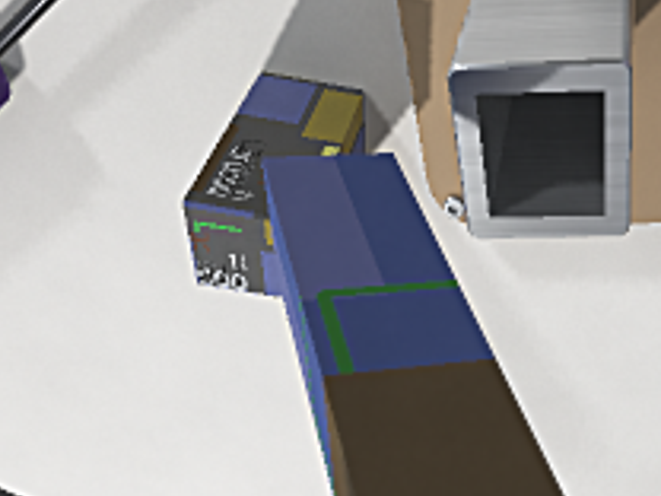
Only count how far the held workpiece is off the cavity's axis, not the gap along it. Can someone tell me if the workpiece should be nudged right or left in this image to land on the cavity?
It should be nudged right.

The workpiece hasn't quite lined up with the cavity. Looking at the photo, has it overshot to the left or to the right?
It has overshot to the left.

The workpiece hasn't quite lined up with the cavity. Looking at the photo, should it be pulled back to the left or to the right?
It should be pulled back to the right.

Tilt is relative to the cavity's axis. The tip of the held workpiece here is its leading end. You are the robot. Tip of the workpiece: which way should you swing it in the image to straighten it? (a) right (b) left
a

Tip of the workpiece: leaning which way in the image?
Left

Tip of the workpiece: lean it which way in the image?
Right

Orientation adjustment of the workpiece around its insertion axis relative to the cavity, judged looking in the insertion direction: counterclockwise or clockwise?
counterclockwise

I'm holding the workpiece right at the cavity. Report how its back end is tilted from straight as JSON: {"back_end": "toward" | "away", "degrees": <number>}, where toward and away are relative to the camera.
{"back_end": "toward", "degrees": 10}
